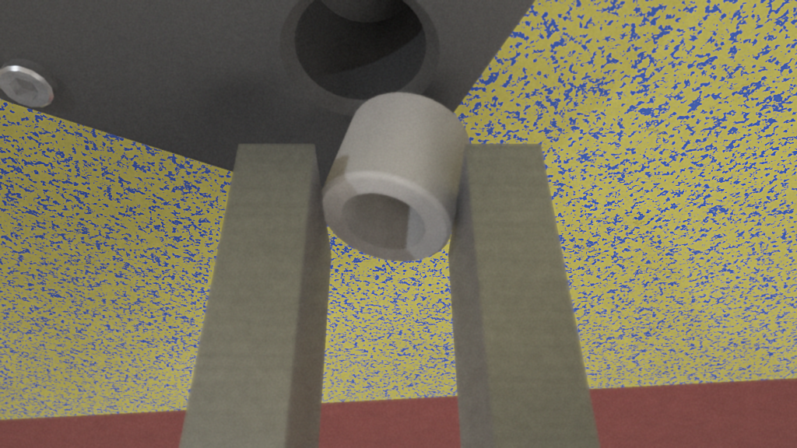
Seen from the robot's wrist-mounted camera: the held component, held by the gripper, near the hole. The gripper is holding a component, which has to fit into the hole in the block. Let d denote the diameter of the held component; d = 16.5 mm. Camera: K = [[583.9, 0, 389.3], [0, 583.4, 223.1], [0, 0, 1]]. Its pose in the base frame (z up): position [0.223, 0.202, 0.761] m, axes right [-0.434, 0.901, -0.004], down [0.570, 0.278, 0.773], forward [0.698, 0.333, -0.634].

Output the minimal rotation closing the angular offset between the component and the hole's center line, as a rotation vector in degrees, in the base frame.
[-12, -7, 0]

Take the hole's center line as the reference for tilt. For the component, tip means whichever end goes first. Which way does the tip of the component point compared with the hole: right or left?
Right

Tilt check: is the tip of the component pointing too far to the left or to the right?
right

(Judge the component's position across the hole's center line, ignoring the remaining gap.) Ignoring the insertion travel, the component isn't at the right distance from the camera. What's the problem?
It's too far from the camera.

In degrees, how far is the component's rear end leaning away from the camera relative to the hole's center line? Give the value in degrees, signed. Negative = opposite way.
1

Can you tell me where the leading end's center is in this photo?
(409,141)

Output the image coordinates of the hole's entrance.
(360,55)

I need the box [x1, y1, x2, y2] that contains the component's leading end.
[351, 92, 470, 183]

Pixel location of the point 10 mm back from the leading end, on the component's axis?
(391,196)

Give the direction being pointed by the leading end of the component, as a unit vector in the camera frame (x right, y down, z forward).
[0.24, -0.76, 0.60]

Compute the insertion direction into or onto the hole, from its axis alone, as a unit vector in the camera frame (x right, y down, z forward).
[0.00, -0.77, 0.63]

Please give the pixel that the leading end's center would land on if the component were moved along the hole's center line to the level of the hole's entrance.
(408,117)
